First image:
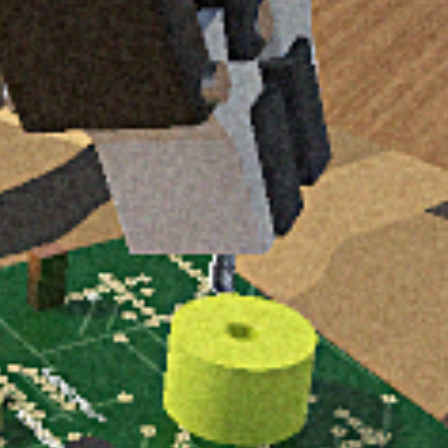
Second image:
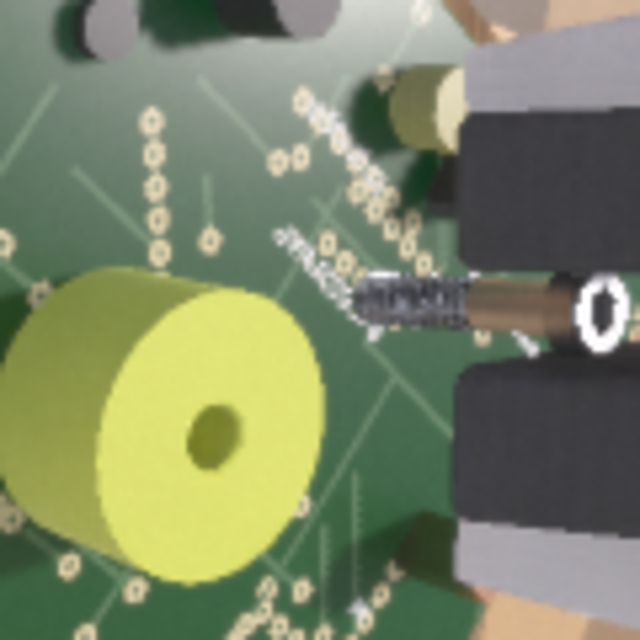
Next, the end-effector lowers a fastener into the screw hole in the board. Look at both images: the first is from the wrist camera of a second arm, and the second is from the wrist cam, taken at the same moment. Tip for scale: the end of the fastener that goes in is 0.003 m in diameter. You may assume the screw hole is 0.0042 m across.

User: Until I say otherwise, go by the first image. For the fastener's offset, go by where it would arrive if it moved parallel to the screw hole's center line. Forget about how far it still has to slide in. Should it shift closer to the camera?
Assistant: No
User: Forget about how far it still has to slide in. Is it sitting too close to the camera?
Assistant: Yes
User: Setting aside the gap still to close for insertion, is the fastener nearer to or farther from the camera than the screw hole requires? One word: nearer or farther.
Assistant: nearer
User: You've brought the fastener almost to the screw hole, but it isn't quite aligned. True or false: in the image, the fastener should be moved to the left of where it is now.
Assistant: False
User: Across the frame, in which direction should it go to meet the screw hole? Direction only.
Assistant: right
